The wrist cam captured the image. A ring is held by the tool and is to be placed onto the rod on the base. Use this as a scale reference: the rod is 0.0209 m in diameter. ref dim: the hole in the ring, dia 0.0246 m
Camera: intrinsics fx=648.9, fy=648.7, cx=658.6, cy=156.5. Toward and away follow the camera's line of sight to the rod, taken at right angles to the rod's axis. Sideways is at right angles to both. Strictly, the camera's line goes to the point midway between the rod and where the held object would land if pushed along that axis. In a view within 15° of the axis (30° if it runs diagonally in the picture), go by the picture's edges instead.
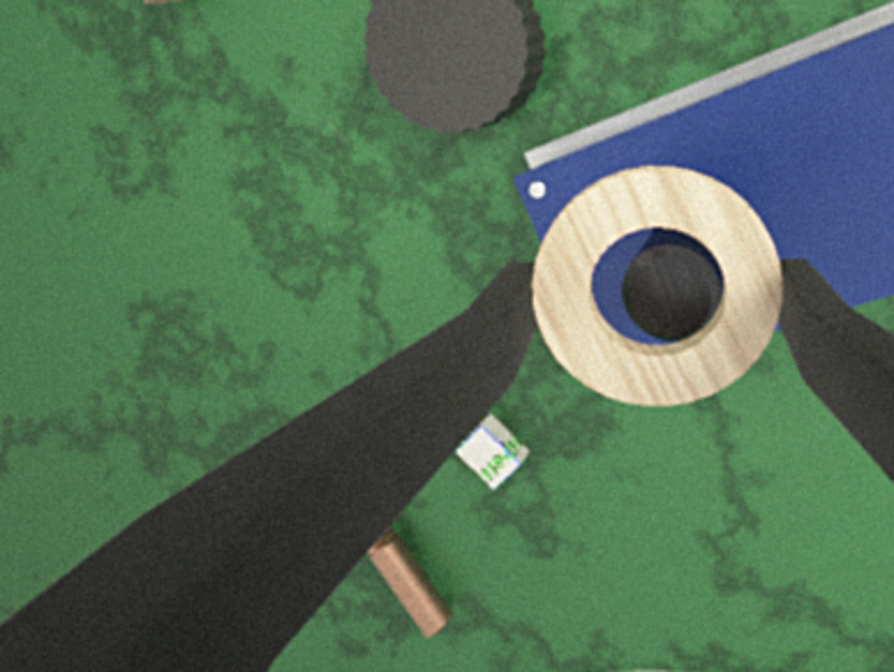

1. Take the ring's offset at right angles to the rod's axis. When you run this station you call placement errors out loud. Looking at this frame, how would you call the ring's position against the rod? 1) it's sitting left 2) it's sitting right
1
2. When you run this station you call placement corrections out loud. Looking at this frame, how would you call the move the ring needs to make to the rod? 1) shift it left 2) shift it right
2
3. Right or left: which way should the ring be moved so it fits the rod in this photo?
right
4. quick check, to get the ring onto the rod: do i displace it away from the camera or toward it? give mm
away from the camera, 6.2 mm
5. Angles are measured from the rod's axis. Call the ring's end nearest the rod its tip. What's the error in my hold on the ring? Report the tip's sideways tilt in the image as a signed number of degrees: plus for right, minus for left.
-10°
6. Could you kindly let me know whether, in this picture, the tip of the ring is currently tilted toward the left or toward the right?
The tip is tilted toward the left.
